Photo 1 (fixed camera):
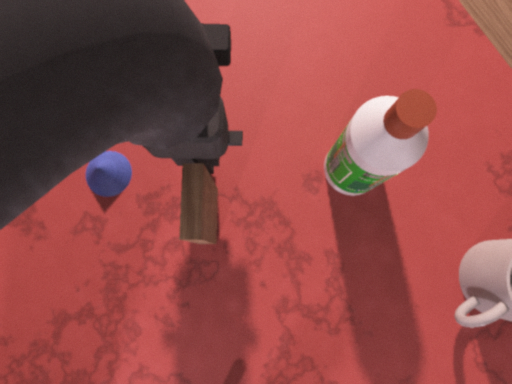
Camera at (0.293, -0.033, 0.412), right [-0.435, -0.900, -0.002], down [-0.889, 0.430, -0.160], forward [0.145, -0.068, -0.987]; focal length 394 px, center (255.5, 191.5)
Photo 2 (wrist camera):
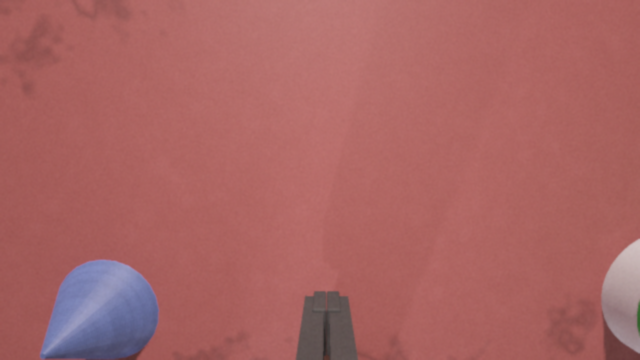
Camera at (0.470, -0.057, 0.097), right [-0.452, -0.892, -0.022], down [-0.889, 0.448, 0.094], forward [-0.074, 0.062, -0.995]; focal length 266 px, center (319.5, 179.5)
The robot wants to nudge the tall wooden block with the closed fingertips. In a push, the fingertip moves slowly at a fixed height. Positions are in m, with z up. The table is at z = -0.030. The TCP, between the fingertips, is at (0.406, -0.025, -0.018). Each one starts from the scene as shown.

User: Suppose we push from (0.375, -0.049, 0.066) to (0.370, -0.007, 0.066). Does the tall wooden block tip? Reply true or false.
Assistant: true

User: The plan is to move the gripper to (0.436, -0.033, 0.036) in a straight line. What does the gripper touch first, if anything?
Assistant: Nothing
